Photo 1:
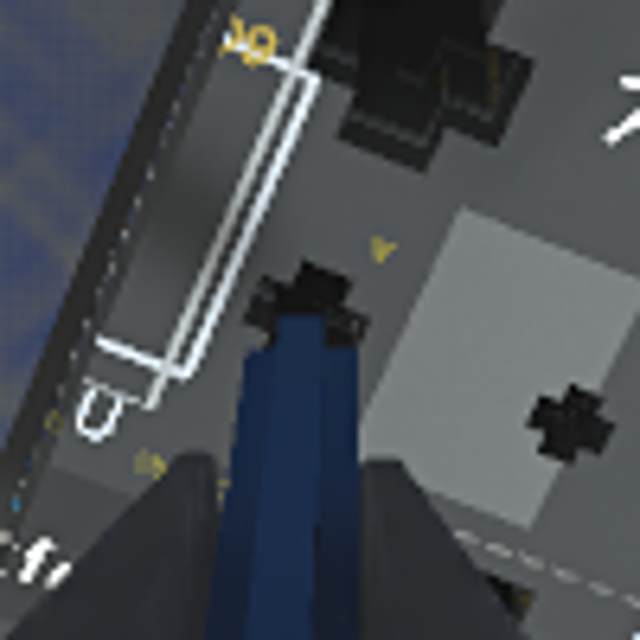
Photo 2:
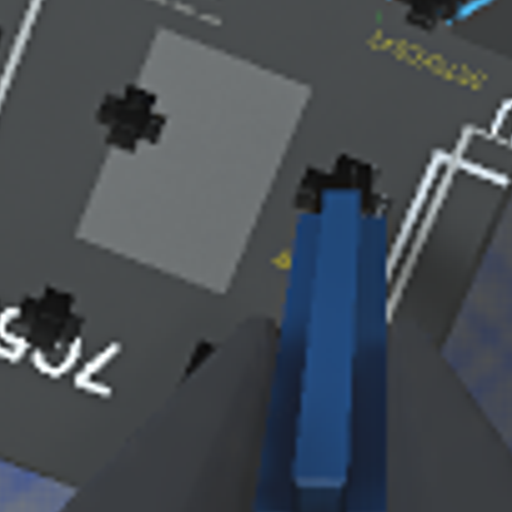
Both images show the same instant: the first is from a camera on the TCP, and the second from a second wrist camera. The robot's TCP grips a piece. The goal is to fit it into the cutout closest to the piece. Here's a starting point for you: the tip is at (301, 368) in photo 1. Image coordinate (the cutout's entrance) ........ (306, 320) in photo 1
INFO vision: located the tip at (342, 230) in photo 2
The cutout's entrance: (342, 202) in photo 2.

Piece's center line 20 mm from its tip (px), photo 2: (335, 321)
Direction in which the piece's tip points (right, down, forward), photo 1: [0.02, -0.22, 0.97]
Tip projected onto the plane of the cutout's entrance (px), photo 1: (307, 318)
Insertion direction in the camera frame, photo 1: [0.04, -0.29, 0.96]
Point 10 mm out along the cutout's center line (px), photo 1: (299, 378)
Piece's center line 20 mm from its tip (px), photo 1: (292, 489)
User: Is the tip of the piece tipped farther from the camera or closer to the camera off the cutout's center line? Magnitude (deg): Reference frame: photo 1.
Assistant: 4° farther
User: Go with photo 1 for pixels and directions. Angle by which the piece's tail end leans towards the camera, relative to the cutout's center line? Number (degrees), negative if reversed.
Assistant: 4
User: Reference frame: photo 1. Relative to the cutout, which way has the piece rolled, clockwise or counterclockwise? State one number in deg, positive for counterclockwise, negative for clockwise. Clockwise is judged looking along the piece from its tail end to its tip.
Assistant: 22
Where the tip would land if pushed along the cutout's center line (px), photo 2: (342, 204)
